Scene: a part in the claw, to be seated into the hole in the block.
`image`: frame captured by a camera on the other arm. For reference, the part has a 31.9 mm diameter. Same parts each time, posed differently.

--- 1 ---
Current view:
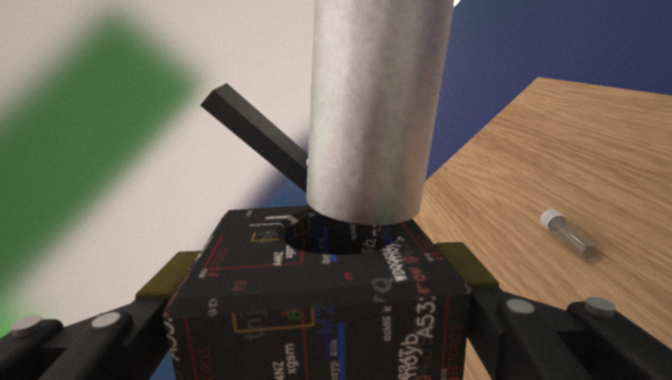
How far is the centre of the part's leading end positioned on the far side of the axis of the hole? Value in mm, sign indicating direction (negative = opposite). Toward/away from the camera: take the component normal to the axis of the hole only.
-0.5
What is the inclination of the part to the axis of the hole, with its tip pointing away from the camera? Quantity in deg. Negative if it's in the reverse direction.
3
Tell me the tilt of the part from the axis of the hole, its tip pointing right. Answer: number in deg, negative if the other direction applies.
-6
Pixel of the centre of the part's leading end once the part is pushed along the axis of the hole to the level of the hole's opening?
(363, 225)

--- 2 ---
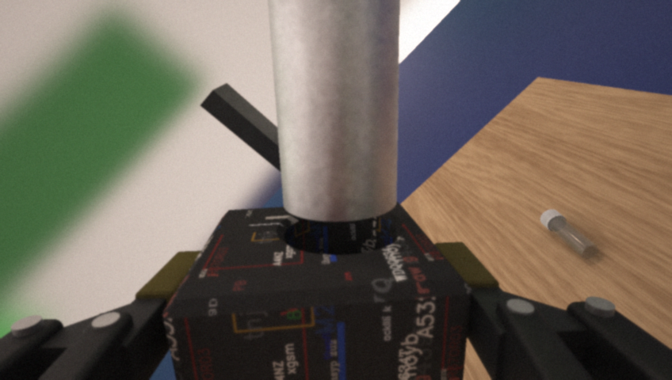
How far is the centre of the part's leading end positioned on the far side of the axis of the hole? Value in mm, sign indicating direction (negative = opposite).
0.0
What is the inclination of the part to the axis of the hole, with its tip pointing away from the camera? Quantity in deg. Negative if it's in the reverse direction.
0
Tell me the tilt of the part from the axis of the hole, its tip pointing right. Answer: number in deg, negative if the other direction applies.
0
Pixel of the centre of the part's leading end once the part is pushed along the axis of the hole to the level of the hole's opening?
(340, 225)

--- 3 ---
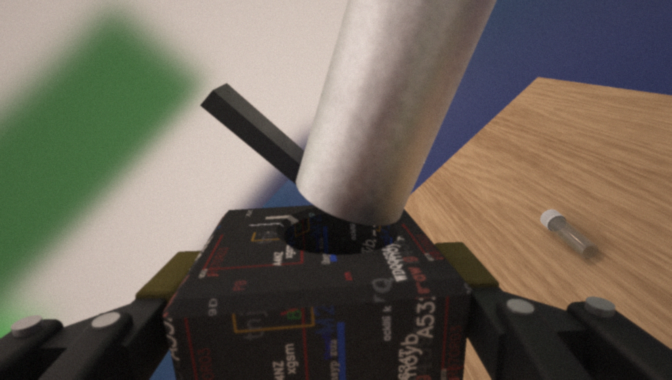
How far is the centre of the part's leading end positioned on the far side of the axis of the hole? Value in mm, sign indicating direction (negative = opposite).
2.5
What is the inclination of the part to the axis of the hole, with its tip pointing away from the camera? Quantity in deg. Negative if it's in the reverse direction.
8
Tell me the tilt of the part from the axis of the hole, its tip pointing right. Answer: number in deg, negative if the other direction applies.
-19
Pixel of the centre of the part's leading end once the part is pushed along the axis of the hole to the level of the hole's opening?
(349, 222)

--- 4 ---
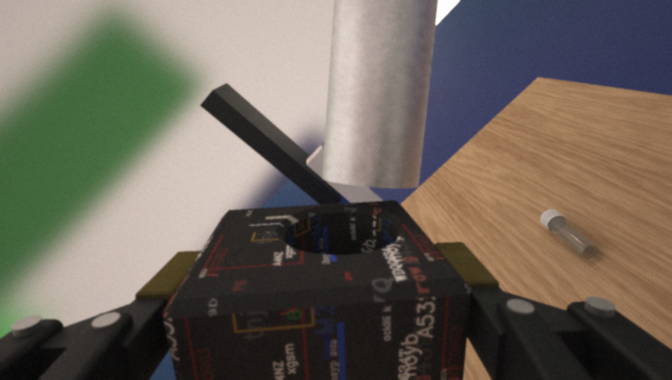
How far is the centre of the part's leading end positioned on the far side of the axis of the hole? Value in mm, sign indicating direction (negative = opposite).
18.4
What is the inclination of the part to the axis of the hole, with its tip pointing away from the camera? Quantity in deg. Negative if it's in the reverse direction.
-9
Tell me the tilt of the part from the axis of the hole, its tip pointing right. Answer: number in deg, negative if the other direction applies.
-6
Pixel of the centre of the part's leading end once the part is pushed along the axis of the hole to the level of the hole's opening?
(369, 204)

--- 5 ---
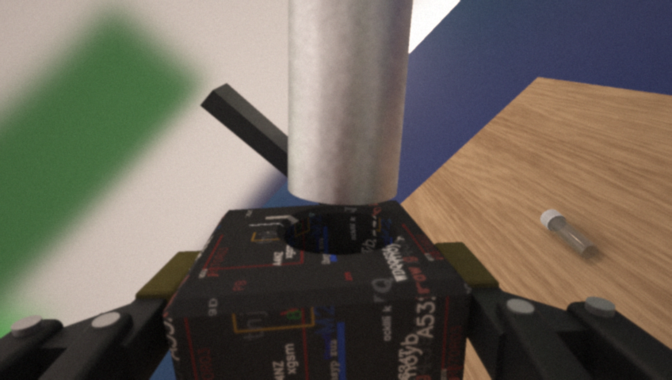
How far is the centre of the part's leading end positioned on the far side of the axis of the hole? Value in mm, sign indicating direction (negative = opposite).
4.5
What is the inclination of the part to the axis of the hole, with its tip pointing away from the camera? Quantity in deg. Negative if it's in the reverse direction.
-1
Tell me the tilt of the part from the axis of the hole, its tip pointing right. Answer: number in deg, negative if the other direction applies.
-4
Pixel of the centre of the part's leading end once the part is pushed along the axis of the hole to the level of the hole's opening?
(343, 219)

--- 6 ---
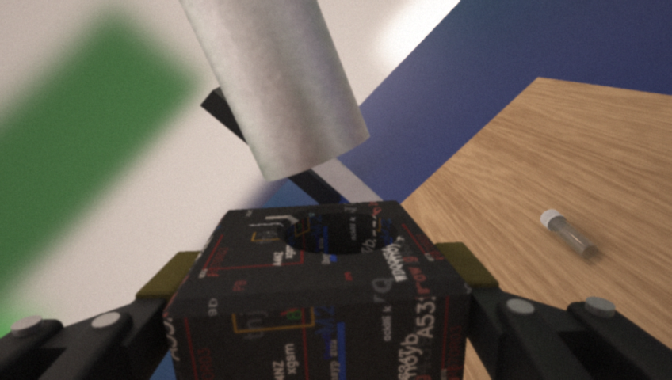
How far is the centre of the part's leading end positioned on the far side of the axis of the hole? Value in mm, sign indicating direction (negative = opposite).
3.0
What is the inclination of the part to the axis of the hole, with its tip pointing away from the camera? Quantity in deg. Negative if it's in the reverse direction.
-3
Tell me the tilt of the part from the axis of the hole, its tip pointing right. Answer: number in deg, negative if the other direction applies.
21
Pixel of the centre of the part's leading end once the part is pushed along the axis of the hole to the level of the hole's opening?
(320, 222)

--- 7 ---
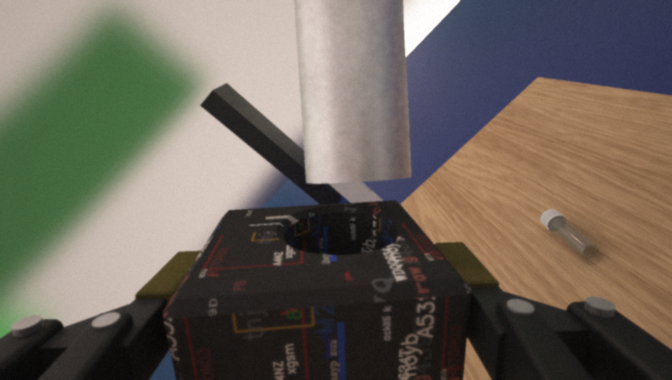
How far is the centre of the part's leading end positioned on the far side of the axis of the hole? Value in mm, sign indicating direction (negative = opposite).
9.2
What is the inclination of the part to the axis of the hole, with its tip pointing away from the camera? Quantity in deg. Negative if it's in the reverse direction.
-12
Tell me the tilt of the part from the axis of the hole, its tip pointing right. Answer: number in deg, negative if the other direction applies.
2
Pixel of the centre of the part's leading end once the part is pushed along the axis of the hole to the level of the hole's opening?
(358, 214)

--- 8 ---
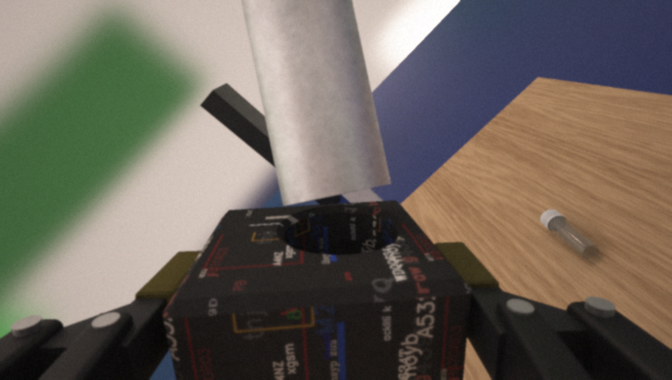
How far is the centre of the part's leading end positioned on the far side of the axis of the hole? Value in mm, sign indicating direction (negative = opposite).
3.1
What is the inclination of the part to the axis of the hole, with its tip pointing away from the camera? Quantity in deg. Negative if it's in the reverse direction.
-17
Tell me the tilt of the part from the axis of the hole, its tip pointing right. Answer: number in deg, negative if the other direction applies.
10
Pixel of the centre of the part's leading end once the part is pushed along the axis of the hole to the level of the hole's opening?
(337, 221)
